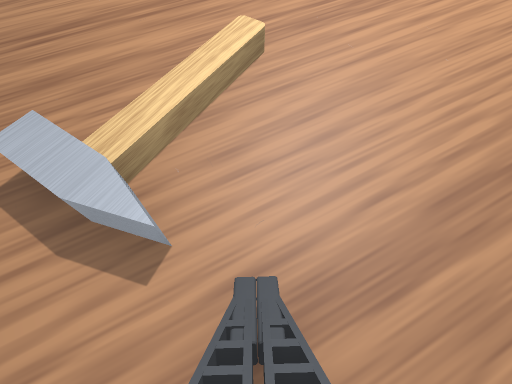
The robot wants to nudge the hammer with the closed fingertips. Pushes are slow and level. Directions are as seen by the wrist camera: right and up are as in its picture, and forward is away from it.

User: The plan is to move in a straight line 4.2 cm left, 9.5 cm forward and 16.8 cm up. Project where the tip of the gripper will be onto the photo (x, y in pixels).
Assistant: (204, 41)

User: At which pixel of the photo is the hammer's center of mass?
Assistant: (89, 165)

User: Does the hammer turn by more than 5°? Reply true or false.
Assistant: true

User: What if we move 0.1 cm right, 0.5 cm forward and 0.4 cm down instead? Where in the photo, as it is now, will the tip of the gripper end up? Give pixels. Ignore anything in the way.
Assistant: (259, 289)
